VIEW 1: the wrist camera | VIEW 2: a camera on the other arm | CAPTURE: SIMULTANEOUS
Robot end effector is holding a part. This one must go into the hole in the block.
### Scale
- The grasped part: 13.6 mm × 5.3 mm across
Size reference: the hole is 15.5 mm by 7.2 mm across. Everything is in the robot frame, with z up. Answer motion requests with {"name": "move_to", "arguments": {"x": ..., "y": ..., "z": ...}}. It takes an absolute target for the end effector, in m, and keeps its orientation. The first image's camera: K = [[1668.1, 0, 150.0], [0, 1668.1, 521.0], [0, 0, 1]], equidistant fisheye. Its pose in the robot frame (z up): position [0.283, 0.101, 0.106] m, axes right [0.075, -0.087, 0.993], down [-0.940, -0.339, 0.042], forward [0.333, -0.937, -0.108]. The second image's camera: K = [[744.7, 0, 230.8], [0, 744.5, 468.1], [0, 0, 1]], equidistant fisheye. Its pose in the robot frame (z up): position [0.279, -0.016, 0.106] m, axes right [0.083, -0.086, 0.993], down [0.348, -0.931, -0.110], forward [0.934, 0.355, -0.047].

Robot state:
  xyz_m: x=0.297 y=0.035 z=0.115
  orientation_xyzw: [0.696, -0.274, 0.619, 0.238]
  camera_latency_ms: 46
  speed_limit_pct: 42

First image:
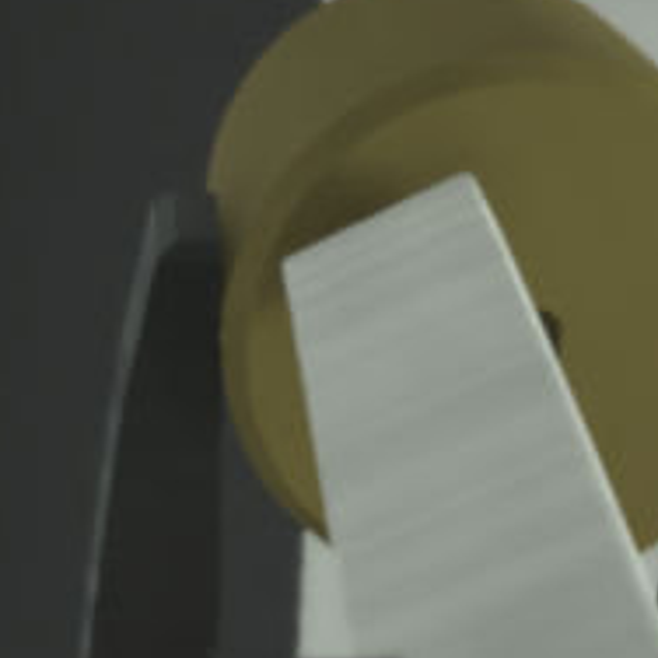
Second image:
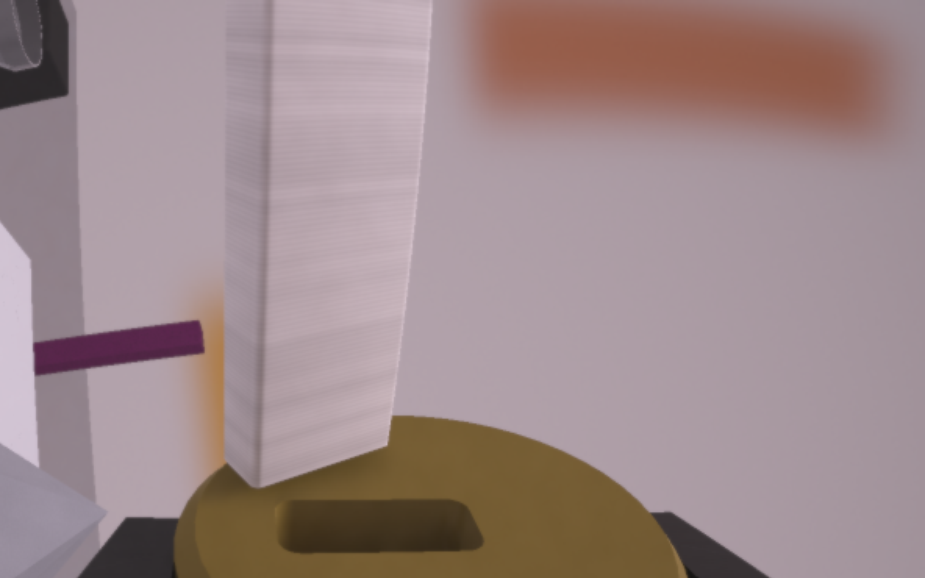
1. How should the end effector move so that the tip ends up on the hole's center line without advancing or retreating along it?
{"name": "move_to", "arguments": {"x": 0.292, "y": 0.028, "z": 0.120}}
